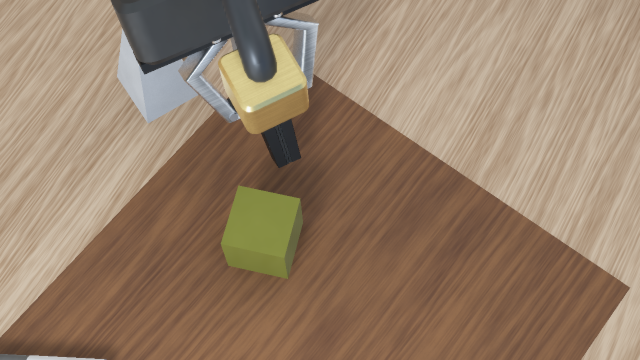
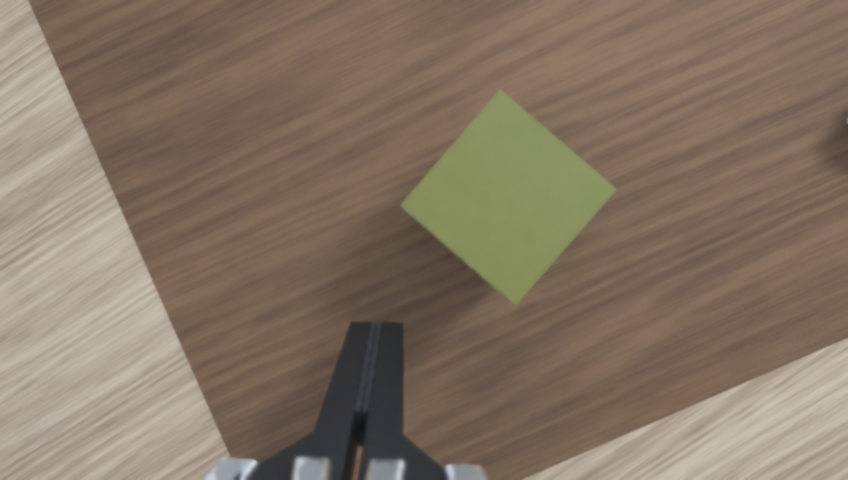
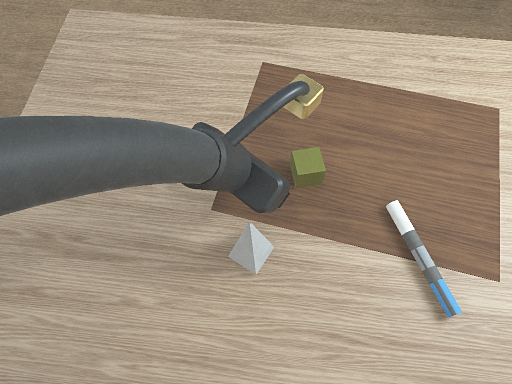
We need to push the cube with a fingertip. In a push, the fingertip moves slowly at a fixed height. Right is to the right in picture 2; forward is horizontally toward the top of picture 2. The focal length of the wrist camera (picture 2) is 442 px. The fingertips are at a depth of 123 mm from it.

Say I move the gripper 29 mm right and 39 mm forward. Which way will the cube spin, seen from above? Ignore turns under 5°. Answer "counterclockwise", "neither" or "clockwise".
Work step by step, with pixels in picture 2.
The push goes from (377, 339) to (480, 197).
In picture 2, it goes mostly up.
The center of mass is at (496, 203).
The push's line passes left of the center of mass.
Pushing up, left of the center of mass, turns it clockwise.
Answer: clockwise

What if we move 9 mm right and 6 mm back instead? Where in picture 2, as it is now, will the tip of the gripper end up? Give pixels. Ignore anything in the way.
(408, 359)

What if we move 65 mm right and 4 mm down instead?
(607, 337)

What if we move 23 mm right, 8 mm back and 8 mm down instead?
(459, 361)

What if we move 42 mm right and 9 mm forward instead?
(529, 307)
